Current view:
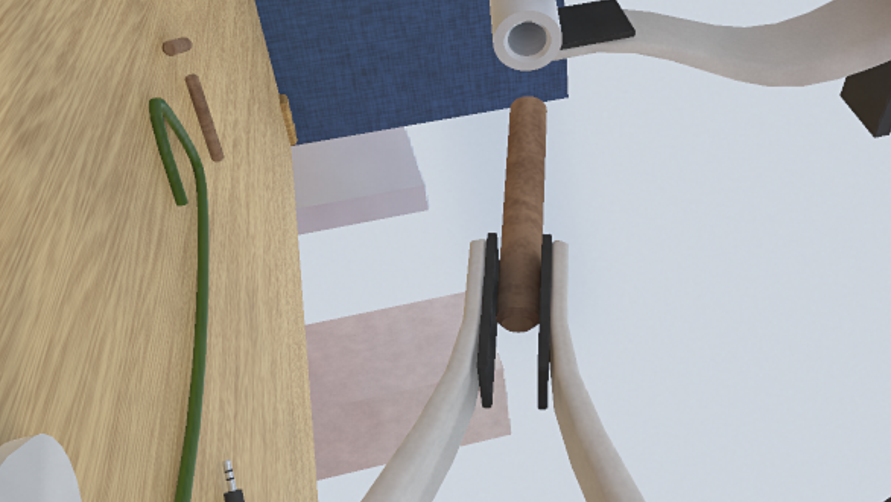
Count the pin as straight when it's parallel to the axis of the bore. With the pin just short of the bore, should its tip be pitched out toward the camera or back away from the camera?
Back away from the camera

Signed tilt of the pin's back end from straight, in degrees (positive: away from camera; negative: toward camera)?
+5°

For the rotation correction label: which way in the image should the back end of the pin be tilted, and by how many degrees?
Right, 7°

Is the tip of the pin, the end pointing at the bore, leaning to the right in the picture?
Yes

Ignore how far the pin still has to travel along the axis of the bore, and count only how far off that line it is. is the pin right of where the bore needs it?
no

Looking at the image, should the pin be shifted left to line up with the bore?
No

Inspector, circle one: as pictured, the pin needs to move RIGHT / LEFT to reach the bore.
Right

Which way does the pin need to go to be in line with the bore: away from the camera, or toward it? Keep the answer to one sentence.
It needs to go toward the camera.

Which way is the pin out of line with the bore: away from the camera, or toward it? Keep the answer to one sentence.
It is out of line away from the camera.

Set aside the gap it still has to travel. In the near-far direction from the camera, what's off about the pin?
It's too far from the camera.
